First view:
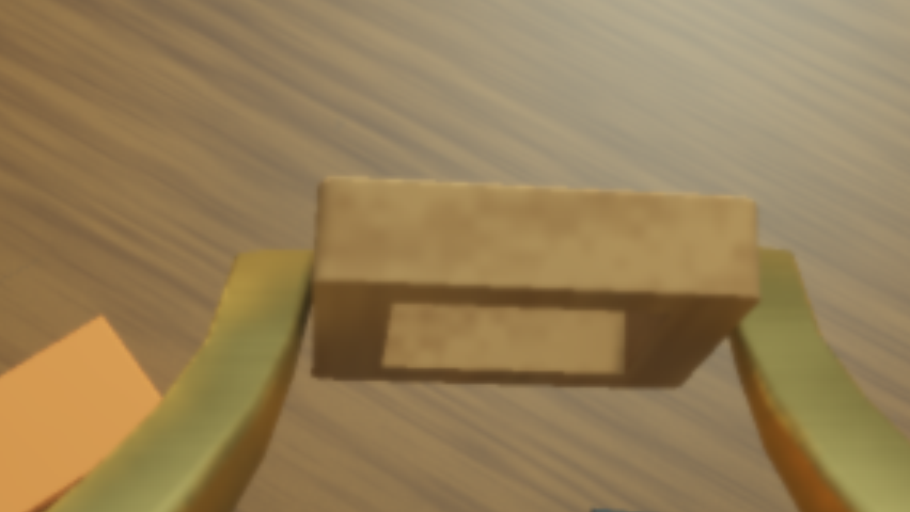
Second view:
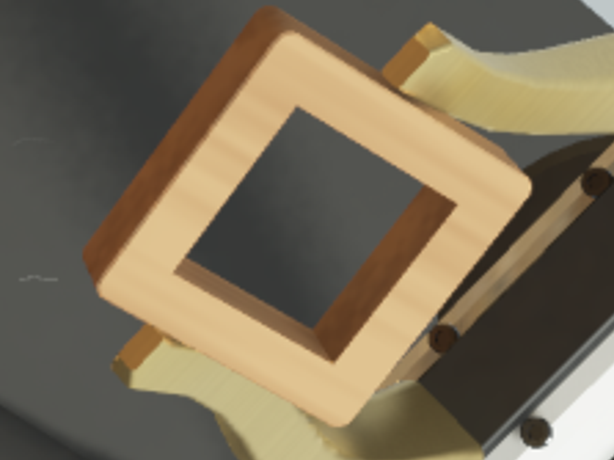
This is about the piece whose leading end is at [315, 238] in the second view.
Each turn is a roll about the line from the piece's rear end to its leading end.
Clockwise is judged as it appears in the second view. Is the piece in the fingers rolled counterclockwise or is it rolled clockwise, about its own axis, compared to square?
Counterclockwise

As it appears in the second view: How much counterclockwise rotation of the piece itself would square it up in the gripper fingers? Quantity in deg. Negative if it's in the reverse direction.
-6

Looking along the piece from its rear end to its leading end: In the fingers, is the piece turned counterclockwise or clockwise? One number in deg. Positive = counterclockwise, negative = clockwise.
-6

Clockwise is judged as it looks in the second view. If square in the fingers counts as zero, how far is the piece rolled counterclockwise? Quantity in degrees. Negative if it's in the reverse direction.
6

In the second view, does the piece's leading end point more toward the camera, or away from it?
Toward
